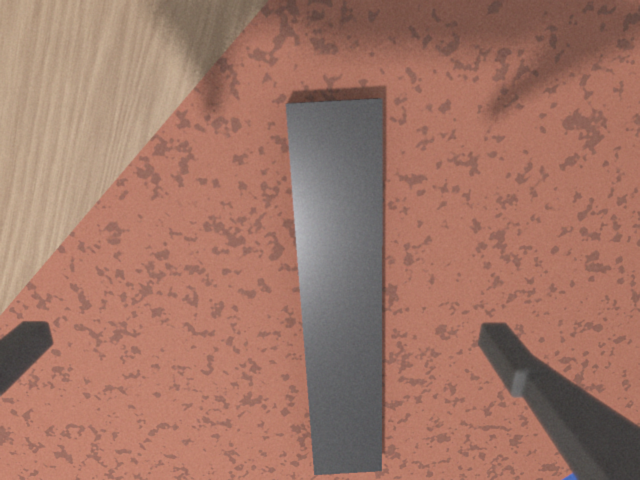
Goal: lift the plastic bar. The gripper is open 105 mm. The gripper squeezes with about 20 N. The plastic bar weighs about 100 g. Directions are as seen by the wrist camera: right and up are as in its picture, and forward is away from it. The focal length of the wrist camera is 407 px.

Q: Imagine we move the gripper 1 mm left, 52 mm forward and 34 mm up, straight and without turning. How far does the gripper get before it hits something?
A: All the way

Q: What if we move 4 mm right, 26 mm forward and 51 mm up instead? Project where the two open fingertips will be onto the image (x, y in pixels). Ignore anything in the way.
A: (121, 148) and (458, 153)

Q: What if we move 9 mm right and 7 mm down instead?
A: (88, 360) and (513, 360)

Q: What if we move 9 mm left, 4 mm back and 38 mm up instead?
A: (2, 173) and (448, 178)
